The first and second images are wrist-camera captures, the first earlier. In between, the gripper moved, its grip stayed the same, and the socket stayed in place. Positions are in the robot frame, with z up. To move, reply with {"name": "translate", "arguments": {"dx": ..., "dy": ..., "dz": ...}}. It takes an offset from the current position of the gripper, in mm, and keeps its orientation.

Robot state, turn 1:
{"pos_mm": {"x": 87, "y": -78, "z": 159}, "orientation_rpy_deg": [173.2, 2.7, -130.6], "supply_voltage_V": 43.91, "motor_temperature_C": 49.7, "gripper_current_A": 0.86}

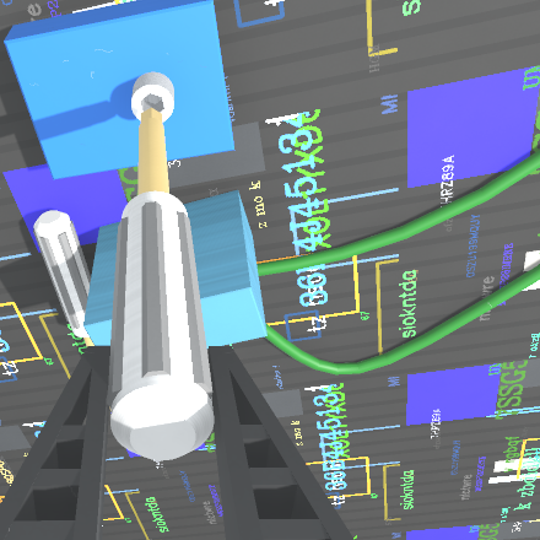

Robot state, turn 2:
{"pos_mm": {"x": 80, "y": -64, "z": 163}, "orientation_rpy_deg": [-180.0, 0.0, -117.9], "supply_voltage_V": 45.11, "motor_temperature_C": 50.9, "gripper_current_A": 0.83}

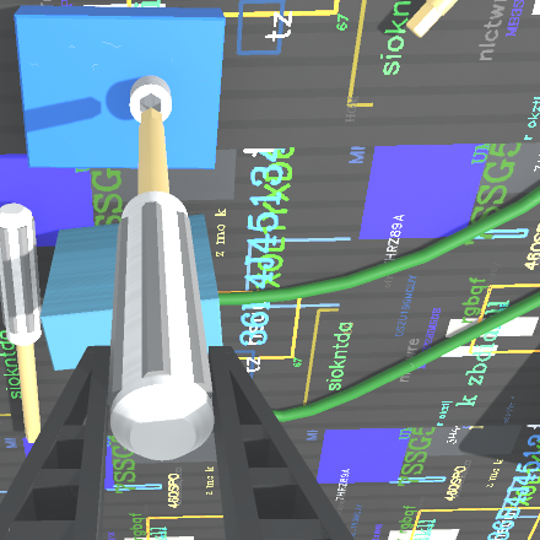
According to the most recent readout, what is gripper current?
0.83 A
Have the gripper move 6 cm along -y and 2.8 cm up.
{"name": "translate", "arguments": {"dx": 0, "dy": -60, "dz": 28}}
